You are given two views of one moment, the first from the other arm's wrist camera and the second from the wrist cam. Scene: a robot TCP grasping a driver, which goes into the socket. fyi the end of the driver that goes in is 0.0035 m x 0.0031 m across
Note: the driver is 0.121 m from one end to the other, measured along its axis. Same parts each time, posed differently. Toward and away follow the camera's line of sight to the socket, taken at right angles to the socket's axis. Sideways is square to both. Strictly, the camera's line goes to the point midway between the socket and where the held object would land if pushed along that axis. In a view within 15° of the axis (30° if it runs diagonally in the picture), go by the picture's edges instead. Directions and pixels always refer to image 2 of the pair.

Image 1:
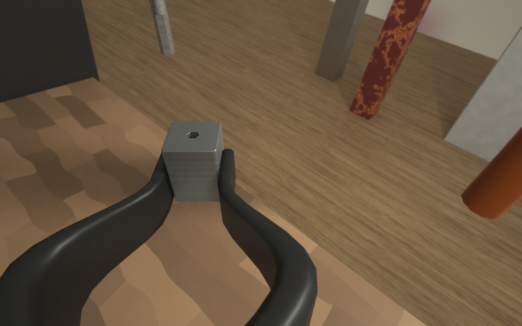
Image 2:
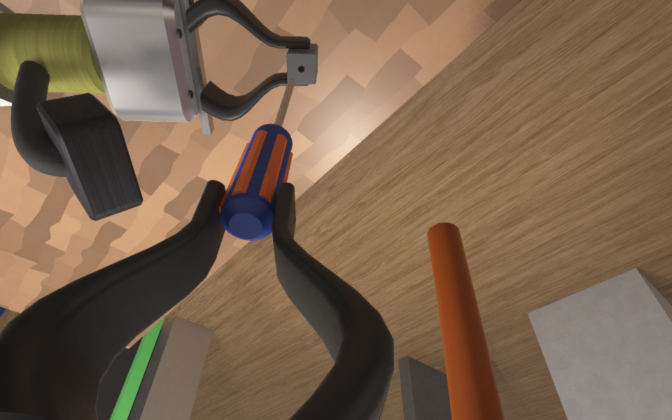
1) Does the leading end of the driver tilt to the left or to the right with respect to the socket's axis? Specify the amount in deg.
0 degrees
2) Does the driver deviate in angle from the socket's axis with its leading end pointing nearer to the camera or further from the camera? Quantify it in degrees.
0 degrees
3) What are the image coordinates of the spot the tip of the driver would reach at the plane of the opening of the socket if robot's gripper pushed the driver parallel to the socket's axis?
[296, 65]

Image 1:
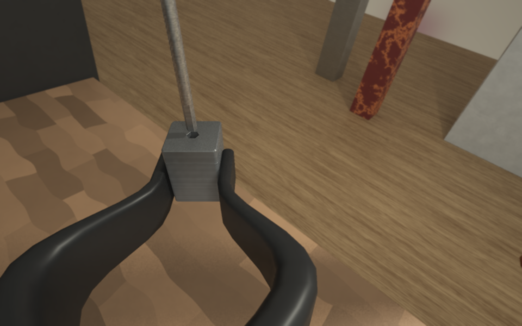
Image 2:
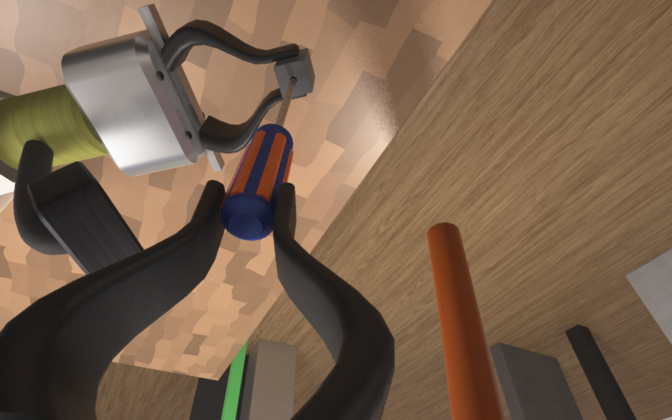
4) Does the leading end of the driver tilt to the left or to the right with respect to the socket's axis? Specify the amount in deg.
0 degrees
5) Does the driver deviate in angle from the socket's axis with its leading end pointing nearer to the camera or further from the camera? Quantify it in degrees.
0 degrees
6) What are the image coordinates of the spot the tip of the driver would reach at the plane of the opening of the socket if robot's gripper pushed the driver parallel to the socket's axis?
[293, 80]

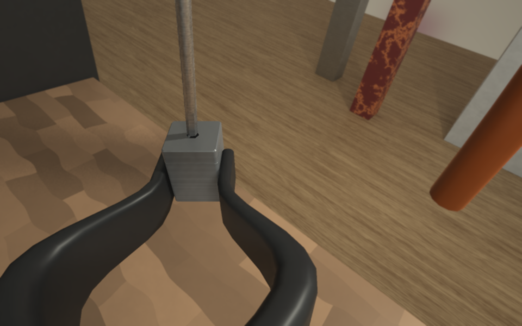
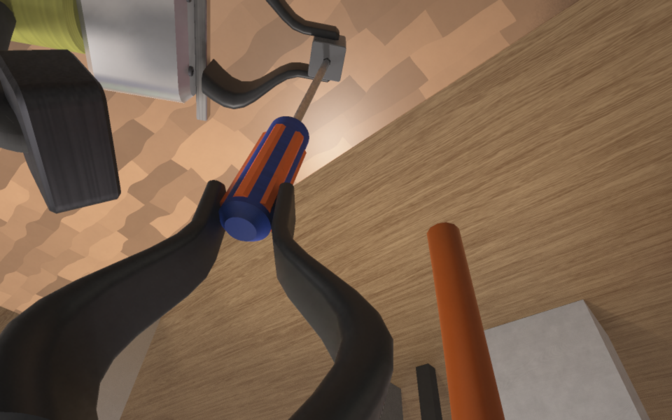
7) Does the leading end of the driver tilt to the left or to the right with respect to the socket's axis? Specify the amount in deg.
9 degrees right
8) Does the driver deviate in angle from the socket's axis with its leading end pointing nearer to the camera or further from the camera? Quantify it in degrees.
7 degrees nearer
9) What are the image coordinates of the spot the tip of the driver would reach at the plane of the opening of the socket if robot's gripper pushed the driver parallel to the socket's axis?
[326, 62]

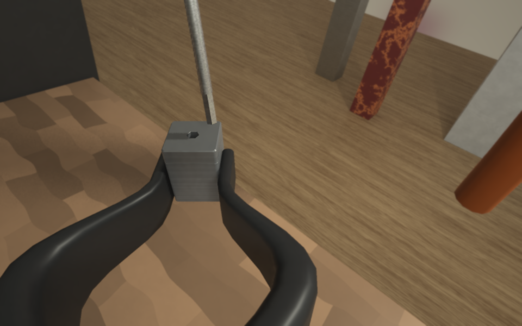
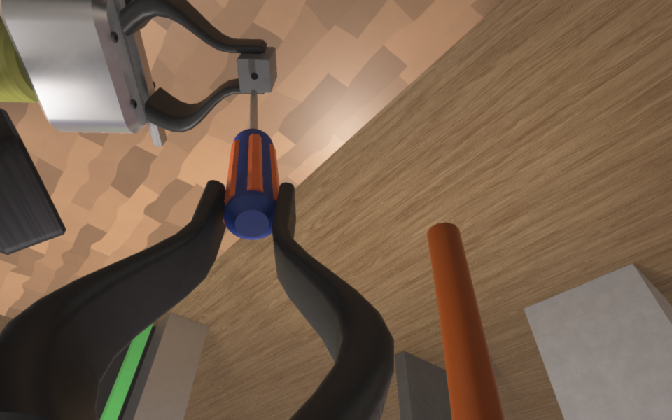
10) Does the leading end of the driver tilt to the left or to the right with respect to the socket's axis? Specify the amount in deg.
7 degrees left
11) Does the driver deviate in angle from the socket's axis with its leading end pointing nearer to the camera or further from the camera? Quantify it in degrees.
9 degrees further
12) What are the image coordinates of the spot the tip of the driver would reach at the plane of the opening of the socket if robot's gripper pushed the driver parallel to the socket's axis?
[255, 89]

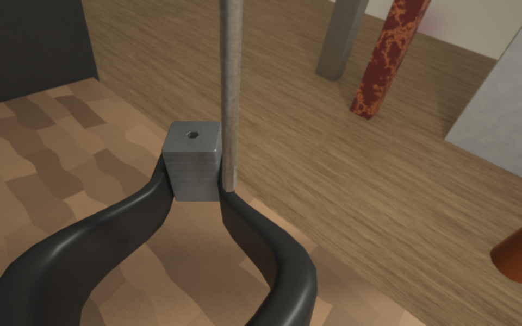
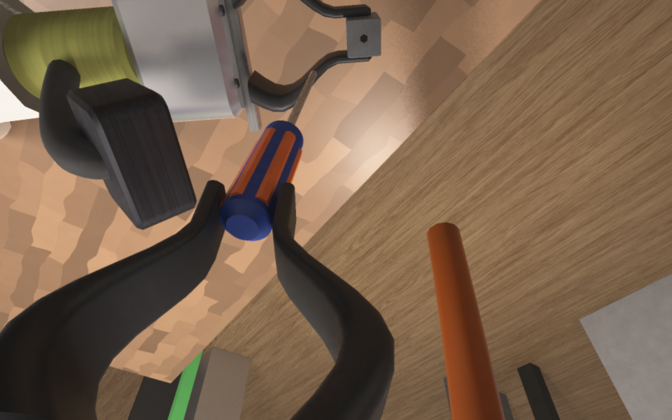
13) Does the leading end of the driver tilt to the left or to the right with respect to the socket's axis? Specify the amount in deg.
6 degrees right
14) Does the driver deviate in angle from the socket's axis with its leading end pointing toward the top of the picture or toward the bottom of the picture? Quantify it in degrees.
5 degrees up
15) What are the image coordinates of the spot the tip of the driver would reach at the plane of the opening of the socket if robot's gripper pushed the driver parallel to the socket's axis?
[314, 72]
